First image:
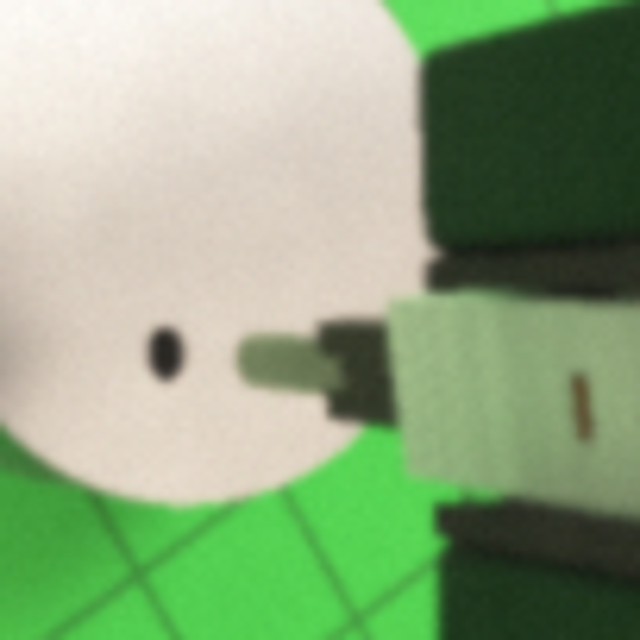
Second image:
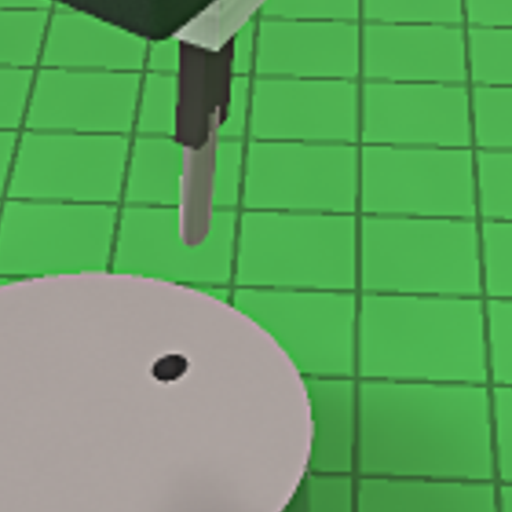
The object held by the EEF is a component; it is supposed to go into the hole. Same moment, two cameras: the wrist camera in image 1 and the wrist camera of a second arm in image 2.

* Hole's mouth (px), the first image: [166, 353]
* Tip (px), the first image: [248, 359]
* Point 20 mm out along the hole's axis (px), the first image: [288, 356]
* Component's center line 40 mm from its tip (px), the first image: [577, 389]
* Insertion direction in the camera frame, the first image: [-0.31, -0.03, 0.95]
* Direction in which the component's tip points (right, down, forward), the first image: [-0.25, -0.05, 0.97]
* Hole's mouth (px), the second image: [170, 367]
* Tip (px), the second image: [193, 237]
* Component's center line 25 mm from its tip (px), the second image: [208, 32]
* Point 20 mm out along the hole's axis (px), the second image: [166, 227]
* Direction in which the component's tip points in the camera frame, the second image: [-0.06, 0.74, 0.67]
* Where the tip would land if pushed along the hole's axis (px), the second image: [195, 378]
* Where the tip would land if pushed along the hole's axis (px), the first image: [129, 356]
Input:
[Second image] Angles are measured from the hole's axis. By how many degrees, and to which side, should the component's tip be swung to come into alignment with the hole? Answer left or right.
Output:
3.6 degrees, right
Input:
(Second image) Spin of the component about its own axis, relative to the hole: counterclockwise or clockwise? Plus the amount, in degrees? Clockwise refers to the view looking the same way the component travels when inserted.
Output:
Hard to tell from this view: somewhere between 0.0 degrees and 31.0 degrees counterclockwise. A closer look or another angle would help.
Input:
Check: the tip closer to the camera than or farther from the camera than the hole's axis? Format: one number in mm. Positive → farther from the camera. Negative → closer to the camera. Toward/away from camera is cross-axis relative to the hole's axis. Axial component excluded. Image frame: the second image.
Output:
-2
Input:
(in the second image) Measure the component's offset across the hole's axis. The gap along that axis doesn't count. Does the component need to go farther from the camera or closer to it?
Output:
Farther from the camera, by 2 mm.
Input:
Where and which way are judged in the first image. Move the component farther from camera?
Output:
Yes
